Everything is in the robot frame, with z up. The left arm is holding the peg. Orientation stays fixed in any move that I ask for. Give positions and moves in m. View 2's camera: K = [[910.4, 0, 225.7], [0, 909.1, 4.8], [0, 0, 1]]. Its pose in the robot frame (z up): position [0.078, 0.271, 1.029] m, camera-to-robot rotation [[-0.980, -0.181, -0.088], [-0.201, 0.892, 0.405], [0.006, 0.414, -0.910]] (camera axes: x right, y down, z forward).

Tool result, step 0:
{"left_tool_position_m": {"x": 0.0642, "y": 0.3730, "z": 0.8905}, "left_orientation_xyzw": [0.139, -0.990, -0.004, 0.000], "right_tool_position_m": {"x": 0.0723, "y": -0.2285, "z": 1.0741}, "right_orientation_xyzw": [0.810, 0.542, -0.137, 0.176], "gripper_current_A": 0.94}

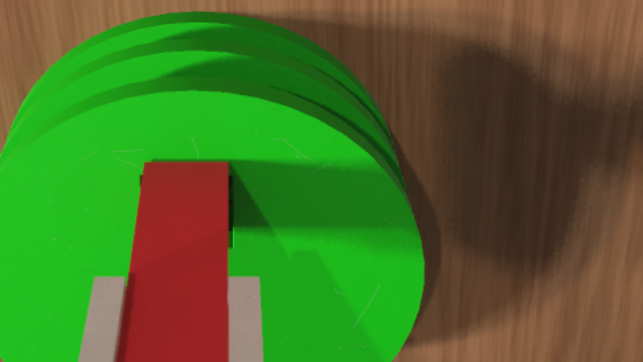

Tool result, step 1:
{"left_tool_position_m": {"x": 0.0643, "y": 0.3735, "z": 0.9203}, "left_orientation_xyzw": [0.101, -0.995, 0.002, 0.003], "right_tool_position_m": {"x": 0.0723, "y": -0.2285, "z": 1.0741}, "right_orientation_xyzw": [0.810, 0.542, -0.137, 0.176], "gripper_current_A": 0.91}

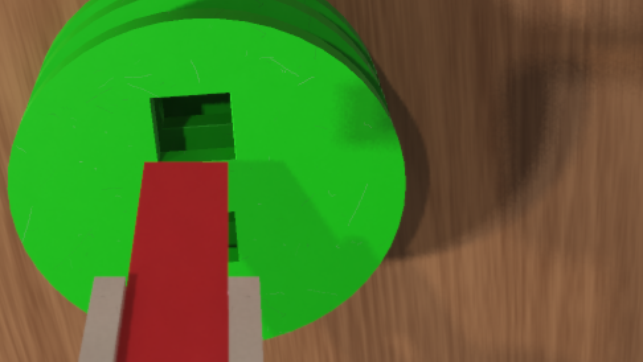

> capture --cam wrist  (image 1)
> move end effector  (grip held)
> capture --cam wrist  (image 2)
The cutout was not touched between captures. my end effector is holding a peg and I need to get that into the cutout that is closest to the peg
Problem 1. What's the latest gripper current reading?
0.91 A
